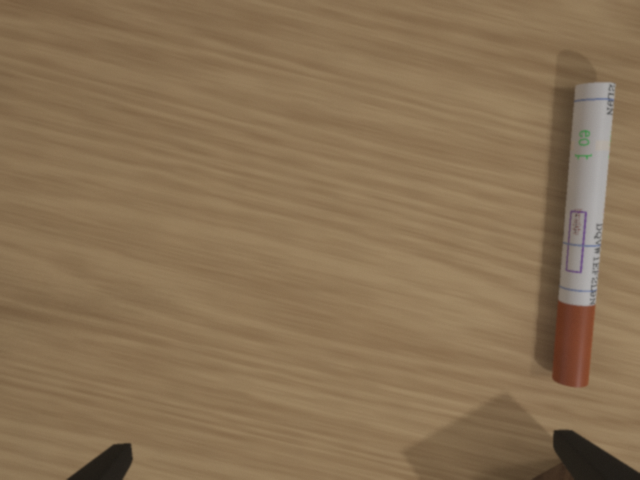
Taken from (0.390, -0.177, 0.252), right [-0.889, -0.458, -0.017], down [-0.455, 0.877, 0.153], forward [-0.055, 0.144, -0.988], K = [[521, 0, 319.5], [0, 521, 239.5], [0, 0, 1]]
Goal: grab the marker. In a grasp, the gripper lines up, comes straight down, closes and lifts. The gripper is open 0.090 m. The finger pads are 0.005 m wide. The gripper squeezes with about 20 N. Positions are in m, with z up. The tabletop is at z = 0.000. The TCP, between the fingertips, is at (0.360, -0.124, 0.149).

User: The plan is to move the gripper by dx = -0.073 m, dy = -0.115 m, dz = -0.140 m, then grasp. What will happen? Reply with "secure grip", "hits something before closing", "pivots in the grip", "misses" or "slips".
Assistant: secure grip

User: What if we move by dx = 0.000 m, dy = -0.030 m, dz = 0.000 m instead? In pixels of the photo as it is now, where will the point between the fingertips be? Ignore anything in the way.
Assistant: (410, 324)

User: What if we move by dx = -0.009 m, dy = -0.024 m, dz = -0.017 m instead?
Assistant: (420, 340)

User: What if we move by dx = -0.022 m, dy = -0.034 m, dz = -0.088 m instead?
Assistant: (429, 267)

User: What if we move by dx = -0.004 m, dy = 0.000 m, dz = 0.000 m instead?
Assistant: (358, 454)
